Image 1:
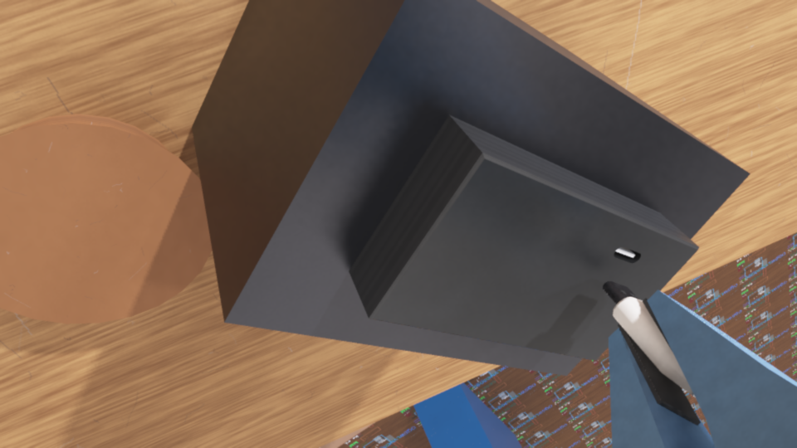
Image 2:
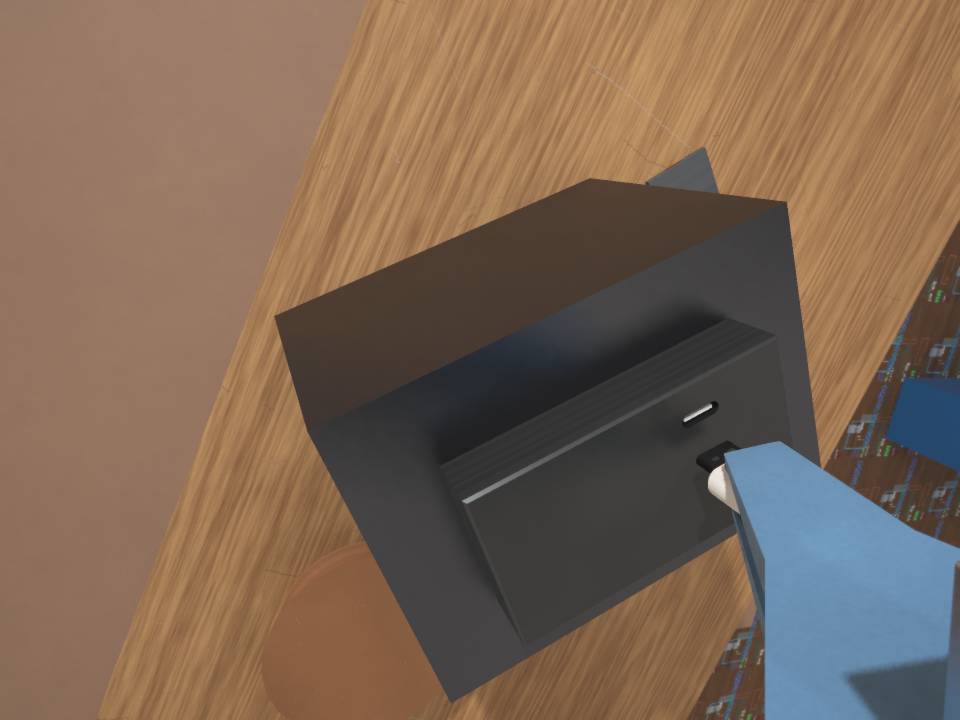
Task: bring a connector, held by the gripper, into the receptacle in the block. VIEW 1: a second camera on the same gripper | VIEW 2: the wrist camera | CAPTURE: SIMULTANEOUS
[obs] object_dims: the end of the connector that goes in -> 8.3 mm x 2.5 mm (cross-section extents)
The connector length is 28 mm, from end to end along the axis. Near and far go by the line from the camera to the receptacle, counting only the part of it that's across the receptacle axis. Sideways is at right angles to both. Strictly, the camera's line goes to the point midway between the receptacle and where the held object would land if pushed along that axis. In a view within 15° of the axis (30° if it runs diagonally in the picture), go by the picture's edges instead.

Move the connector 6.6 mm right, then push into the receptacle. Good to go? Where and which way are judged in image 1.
Yes. It's already straight, so go ahead.

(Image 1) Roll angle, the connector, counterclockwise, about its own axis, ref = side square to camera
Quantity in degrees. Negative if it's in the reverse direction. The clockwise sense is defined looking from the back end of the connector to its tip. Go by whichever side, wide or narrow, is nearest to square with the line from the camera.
16
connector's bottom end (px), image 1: [614, 287]
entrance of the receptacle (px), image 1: [627, 255]
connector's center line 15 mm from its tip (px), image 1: [661, 339]
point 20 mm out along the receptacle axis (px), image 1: [692, 321]
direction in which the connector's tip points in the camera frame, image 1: [-0.34, -0.58, 0.74]
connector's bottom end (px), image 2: [712, 452]
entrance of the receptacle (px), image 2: [700, 414]
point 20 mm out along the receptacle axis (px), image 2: [777, 459]
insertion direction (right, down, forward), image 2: [-0.35, -0.30, 0.89]
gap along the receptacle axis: 3.8 mm
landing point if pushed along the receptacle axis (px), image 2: [700, 444]
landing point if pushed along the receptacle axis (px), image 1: [604, 276]

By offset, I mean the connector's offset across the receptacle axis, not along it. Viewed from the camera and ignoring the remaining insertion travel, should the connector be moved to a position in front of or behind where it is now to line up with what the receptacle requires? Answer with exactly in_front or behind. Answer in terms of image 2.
in_front
